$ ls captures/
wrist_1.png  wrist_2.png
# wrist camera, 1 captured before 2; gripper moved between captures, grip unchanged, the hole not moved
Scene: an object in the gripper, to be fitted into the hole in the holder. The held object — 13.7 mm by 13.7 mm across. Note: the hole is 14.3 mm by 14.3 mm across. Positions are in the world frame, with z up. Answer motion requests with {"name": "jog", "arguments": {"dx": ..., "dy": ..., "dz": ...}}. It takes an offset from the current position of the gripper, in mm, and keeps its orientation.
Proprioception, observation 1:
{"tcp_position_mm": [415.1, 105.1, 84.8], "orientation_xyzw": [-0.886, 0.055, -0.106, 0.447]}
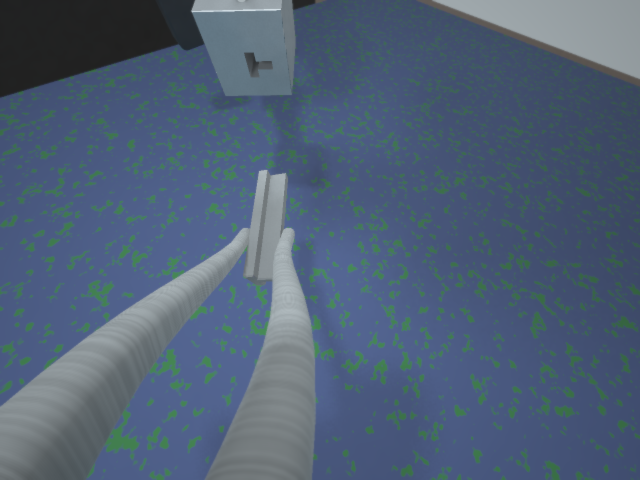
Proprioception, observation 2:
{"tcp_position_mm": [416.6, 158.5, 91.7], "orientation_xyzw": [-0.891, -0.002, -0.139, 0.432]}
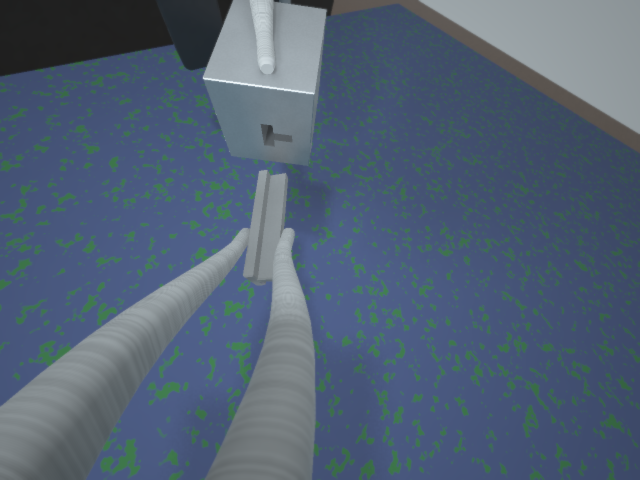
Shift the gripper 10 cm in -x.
{"name": "jog", "arguments": {"dx": -100.0, "dy": 0.0, "dz": 0.0}}
